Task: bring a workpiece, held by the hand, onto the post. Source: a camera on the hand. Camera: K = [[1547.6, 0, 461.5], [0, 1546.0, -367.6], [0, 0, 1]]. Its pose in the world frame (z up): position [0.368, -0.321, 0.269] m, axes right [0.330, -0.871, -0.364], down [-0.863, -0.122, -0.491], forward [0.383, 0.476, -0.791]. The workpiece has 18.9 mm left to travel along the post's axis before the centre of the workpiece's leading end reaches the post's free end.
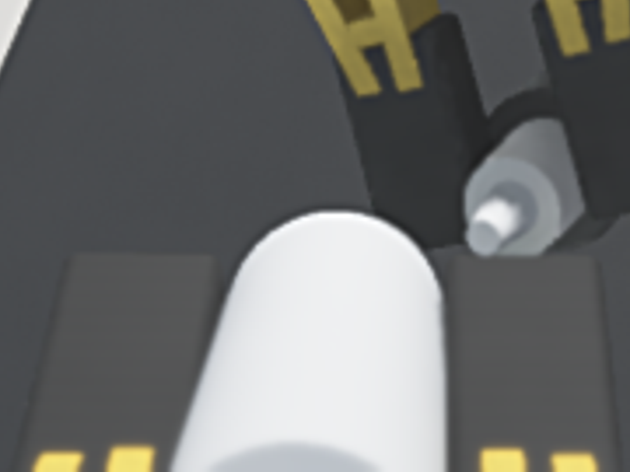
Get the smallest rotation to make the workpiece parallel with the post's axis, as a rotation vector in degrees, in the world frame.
[-18, -2, -9]
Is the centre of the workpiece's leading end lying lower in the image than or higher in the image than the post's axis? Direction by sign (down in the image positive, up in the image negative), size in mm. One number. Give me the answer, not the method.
-0.3
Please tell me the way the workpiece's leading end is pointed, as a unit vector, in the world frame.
[0.35, 0.49, -0.80]
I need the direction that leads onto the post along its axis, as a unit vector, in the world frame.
[0.43, 0.16, -0.89]
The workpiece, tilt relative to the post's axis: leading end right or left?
left
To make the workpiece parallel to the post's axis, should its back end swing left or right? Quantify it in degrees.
left, 20°
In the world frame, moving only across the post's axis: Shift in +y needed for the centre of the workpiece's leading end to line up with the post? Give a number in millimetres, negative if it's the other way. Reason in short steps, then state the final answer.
Move right ≈ 3.8 mm, along [0.20, -0.98, -0.07]
Move down in the image ≈ 0.3 mm, along [-0.88, -0.14, -0.45]
y: 3.8 × -0.98 + 0.3 × -0.14 = -3.8 mm
So: -3.8
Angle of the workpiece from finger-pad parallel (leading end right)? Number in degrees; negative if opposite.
0
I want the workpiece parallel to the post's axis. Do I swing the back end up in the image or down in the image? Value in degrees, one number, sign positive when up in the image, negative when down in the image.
1
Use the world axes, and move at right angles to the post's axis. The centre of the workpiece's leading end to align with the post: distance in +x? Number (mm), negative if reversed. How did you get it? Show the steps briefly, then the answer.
Move right ≈ 3.8 mm, along [0.20, -0.98, -0.07]
Move down in the image ≈ 0.3 mm, along [-0.88, -0.14, -0.45]
x: 3.8 × 0.2 + 0.3 × -0.88 = 0.5 mm
So: 0.5
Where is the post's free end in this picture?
x=483, y=237
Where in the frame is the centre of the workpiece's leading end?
x=335, y=320
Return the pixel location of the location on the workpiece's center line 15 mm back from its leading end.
x=317, y=433
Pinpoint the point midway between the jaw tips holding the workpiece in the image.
x=334, y=290
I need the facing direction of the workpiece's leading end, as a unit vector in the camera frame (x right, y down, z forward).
[-0.02, 0.03, 1.00]
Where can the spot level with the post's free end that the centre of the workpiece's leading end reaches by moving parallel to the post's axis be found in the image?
x=436, y=226
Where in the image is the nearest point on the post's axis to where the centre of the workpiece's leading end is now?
x=389, y=333
